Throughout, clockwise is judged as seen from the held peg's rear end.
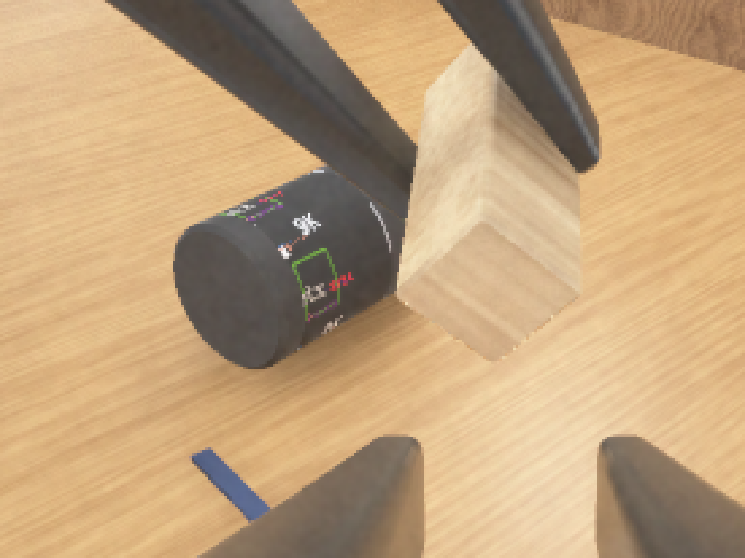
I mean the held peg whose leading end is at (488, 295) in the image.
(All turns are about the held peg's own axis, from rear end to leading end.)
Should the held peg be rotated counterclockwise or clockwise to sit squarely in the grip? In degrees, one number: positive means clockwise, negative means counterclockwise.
-11
